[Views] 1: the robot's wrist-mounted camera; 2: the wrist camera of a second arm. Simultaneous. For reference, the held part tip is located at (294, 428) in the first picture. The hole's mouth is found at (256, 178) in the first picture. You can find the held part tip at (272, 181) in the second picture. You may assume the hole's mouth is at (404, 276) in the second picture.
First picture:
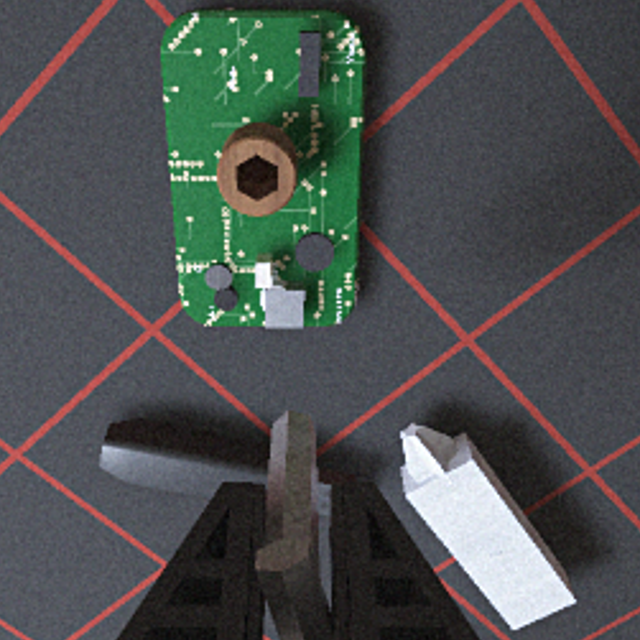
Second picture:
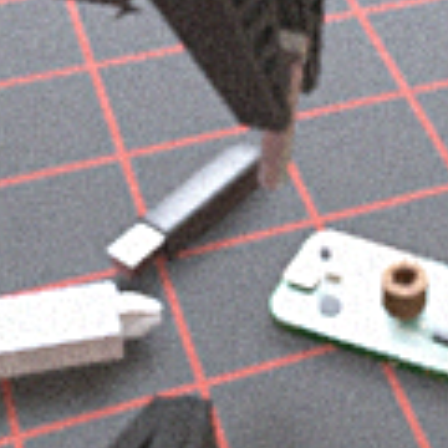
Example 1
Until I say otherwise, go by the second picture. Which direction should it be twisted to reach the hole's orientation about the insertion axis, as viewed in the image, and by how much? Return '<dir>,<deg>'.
clockwise,16
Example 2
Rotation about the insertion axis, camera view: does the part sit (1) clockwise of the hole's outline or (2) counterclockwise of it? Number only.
2
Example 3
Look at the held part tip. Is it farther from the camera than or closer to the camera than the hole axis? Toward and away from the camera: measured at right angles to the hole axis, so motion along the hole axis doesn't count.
Farther
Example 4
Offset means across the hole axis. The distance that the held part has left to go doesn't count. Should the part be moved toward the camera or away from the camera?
toward the camera
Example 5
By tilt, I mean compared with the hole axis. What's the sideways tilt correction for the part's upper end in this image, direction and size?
Left, 8°
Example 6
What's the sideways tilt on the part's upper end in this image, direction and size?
Right, 8°
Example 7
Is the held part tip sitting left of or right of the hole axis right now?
Left
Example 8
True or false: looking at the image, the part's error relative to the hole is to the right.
False
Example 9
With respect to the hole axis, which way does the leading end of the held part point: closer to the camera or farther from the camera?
Farther
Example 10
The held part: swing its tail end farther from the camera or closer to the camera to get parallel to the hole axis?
Farther
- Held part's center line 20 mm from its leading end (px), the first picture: (292, 489)
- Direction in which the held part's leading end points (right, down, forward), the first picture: [0.01, -0.40, 0.92]
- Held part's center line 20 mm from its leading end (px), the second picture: (280, 120)
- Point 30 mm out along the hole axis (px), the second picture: (407, 189)
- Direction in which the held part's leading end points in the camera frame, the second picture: [-0.19, 0.60, 0.77]
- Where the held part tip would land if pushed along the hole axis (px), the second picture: (279, 256)
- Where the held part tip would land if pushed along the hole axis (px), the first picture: (295, 350)
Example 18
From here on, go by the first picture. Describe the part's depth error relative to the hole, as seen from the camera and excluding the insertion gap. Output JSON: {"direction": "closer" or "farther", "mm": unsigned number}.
{"direction": "farther", "mm": 31.3}
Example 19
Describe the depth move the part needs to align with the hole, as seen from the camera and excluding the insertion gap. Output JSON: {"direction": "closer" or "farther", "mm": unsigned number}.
{"direction": "closer", "mm": 31.3}
